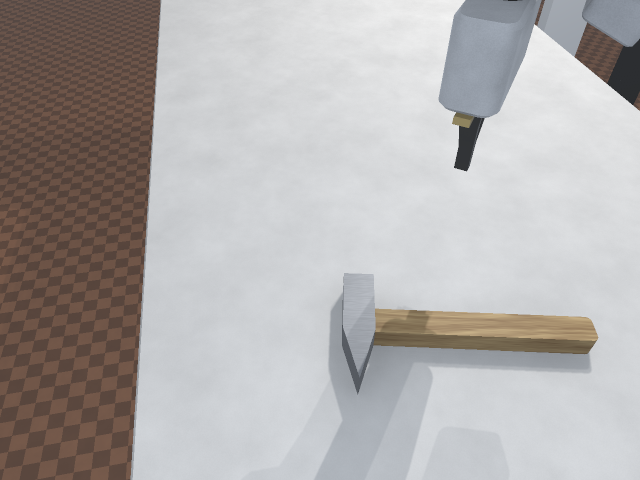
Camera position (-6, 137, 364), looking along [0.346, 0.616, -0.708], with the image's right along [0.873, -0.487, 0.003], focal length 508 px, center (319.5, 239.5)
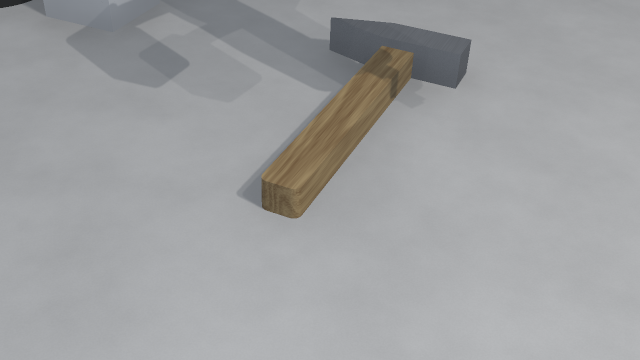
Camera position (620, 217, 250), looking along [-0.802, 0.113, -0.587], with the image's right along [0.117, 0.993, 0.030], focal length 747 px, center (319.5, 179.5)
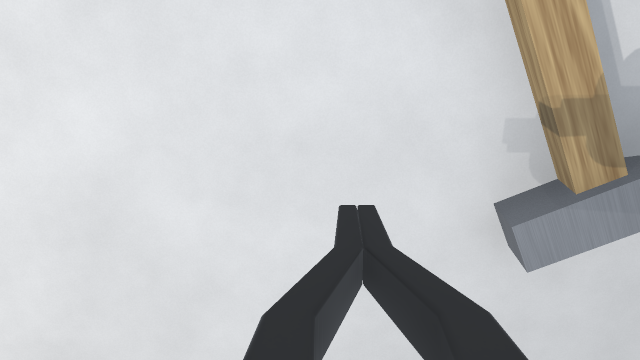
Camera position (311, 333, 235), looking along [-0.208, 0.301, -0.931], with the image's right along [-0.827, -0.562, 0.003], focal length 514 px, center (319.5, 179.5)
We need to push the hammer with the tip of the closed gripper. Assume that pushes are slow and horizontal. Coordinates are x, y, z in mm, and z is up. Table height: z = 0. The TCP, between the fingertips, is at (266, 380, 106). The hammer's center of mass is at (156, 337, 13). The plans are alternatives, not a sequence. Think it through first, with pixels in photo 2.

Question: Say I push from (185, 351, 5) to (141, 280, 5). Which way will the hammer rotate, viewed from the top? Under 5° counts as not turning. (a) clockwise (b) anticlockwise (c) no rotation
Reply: Center of mass: (402, 57)
Path: (430, 87) to (318, 60)
Looking along the push, its line passes 18 mm left of the center of mass.
Pushing on the left turns it clockwise.
Answer: a

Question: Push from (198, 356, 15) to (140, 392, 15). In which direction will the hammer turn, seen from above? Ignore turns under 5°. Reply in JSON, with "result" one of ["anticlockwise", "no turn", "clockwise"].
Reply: Center of mass: (402, 57)
Path: (443, 82) to (471, 43)
Looking along the push, its line passes 38 mm right of the center of mass.
Pushing on the right turns it counterclockwise.
Answer: {"result": "anticlockwise"}

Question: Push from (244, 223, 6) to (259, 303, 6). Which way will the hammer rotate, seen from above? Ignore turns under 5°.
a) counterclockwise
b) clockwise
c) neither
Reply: Center of mass: (402, 57)
Path: (243, 139) to (381, 148)
Looking along the push, its line passes 108 mm right of the center of mass.
Pushing on the right turns it counterclockwise.
Answer: a

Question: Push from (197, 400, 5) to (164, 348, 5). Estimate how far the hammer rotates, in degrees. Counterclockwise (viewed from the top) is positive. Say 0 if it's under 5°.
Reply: Center of mass: (402, 57)
Path: (504, 93) to (418, 73)
Looking along the push, its line passes 2 mm left of the center of mass.
That leaves almost no lever to turn it.
Answer: 0
